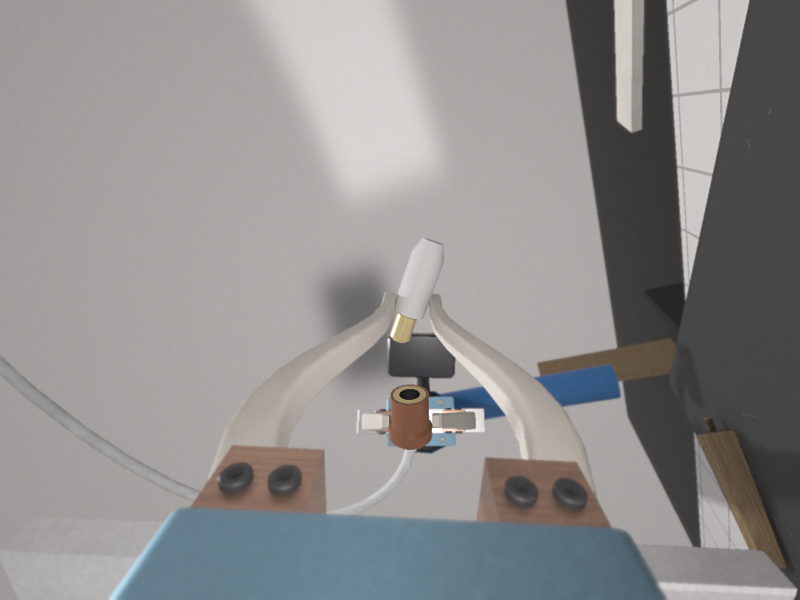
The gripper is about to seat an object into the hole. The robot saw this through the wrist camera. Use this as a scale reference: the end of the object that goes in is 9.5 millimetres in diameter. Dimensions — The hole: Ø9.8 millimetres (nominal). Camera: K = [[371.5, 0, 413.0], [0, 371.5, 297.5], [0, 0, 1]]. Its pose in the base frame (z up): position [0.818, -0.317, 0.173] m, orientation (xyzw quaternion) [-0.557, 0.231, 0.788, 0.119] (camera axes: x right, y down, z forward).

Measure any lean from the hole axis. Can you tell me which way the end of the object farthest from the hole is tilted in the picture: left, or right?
Right
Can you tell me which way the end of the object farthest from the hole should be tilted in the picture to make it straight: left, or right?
Left
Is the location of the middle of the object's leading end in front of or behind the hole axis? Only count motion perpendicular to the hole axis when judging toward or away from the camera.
behind
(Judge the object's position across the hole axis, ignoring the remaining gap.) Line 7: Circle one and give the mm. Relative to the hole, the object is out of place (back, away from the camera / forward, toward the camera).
Back, away from the camera, 7 mm
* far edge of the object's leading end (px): [398, 337]
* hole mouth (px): [409, 394]
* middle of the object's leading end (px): [398, 339]
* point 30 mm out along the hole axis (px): [407, 334]
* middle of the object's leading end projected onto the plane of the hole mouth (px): [400, 386]
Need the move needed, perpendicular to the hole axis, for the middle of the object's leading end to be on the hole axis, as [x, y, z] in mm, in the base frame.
[3.0, -5.2, -5.4]
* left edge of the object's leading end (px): [392, 337]
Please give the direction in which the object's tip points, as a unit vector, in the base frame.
[-0.49, -0.65, 0.58]
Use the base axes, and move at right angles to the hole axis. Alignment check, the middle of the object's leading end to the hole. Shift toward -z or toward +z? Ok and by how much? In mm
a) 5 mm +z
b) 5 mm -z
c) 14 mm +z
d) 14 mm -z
b
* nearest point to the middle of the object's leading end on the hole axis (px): [408, 345]
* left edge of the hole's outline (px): [399, 394]
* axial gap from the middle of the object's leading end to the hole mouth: 25 mm
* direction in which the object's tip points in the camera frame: [-0.32, 0.92, 0.24]
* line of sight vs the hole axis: 59°
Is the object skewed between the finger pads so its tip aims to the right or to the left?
left
